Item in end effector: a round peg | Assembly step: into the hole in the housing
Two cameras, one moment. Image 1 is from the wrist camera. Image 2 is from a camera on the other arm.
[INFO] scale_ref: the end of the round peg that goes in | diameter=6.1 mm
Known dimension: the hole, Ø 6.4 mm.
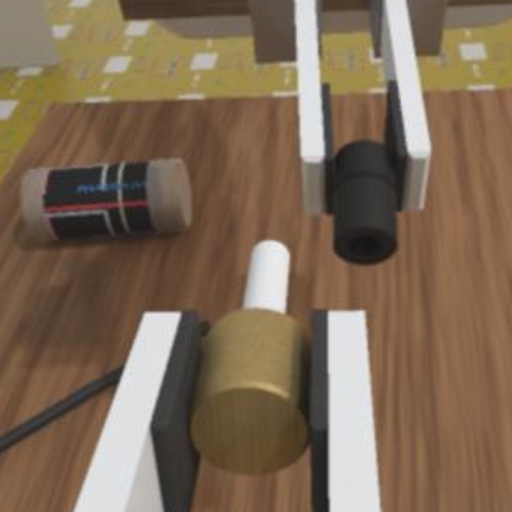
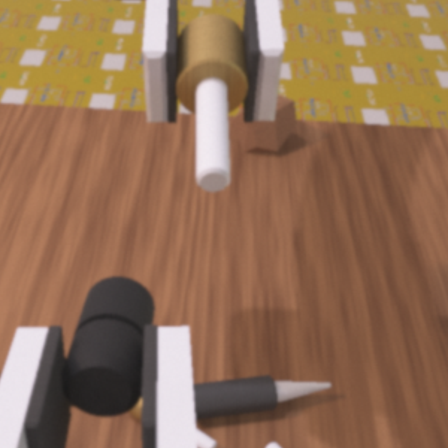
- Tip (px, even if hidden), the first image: (270, 255)
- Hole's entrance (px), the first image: (365, 247)
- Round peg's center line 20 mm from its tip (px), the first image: (262, 325)
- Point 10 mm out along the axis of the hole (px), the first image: (365, 291)
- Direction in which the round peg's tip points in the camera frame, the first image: [0.01, -0.52, 0.85]
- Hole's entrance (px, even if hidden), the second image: (120, 305)
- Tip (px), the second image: (213, 182)
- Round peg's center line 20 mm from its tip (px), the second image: (212, 109)
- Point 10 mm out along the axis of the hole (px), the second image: (126, 278)
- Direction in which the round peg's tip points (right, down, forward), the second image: [-0.04, 0.82, -0.57]
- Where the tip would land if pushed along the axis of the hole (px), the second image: (213, 216)
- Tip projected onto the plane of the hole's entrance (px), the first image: (276, 185)

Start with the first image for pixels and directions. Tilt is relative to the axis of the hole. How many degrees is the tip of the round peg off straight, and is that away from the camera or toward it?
23.9°, away from the camera

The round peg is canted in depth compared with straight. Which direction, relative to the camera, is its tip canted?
Away from the camera

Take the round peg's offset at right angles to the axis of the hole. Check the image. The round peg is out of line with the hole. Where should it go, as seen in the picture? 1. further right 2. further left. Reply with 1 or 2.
1

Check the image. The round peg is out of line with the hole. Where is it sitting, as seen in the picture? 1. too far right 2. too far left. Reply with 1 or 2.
2

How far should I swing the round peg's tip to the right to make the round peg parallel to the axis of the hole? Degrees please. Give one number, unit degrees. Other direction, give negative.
+0.7

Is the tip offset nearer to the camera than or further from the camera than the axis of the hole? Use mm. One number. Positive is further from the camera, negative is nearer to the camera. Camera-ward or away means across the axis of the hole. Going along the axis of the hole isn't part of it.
-16.9

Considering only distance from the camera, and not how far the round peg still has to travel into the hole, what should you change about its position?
Move it farther from the camera
